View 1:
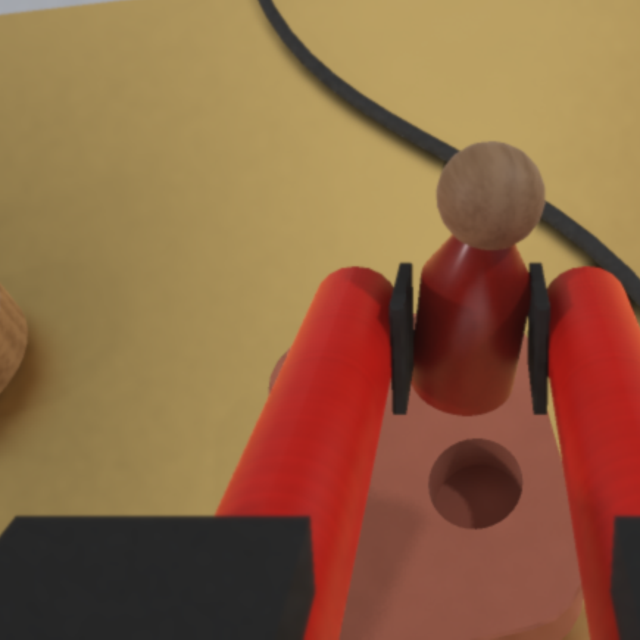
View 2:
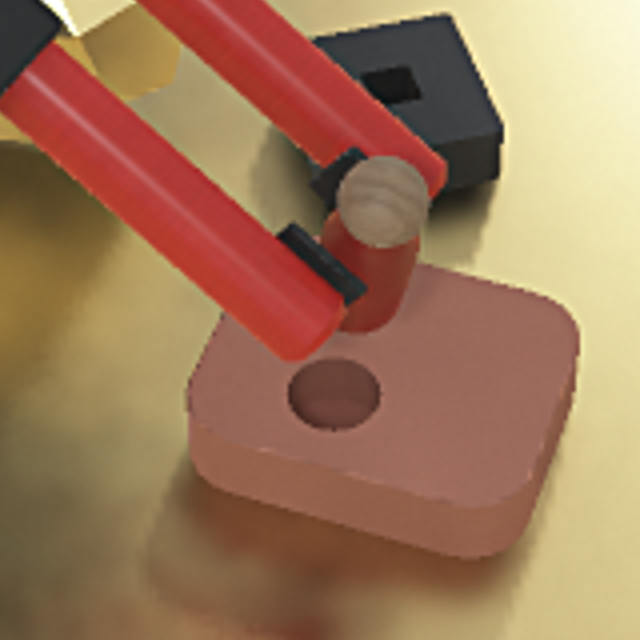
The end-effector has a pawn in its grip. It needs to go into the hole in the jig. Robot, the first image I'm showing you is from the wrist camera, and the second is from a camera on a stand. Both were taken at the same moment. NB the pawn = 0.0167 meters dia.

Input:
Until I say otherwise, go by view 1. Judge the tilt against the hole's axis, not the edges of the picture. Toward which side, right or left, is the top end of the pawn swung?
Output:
right

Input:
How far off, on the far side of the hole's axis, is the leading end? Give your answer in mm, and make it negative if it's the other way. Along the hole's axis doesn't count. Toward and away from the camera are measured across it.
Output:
4.1

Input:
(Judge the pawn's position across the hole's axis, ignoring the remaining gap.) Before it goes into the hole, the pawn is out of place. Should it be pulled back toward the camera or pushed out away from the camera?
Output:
Pulled back

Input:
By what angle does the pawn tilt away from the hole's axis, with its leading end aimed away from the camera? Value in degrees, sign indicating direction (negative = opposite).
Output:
-13.5

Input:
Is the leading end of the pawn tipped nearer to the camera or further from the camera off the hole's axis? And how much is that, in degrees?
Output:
13.5 degrees nearer
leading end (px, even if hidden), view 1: [461, 378]
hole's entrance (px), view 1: [475, 482]
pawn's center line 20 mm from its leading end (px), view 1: [476, 282]
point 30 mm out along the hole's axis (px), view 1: [463, 403]
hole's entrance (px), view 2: [334, 393]
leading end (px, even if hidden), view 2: [354, 291]
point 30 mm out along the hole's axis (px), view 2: [334, 285]
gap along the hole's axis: 30.6 mm
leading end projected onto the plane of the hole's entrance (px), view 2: [353, 401]
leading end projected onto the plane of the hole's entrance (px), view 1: [474, 461]
